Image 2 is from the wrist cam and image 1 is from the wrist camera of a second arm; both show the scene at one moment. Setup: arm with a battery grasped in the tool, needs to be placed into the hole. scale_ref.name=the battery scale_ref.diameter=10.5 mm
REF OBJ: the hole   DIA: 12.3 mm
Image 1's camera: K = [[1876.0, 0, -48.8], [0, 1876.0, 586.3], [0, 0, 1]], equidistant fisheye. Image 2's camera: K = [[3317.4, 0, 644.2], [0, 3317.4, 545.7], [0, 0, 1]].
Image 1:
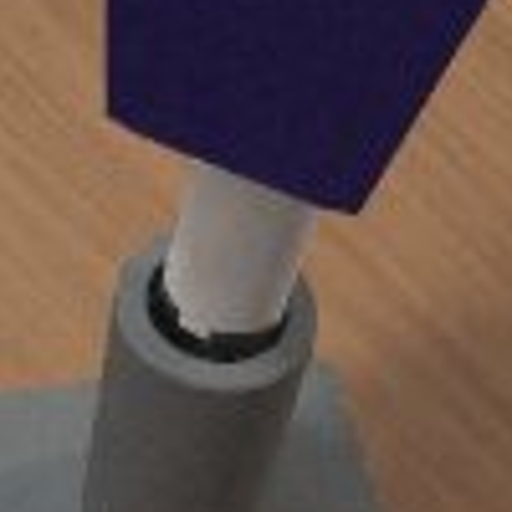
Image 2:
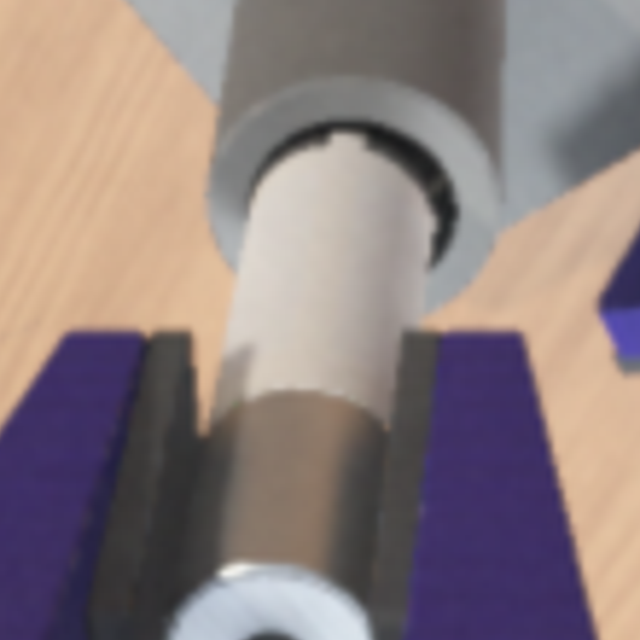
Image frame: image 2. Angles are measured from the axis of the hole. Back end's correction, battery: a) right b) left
a
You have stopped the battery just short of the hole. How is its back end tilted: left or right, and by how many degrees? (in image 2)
Left, 2°
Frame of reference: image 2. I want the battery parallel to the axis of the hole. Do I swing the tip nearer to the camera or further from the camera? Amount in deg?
3 deg nearer
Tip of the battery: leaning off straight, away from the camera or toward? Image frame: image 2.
Away
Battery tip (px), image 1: (222, 296)
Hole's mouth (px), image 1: (217, 303)
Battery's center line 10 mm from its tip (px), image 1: (247, 220)
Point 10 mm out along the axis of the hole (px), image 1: (235, 227)
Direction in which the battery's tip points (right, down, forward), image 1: [-0.08, 0.48, 0.87]
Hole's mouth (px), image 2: (353, 210)
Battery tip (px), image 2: (343, 211)
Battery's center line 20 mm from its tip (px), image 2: (315, 392)
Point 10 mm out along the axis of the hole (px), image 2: (345, 304)
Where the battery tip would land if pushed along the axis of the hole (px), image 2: (343, 208)
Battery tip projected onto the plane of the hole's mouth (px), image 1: (221, 299)
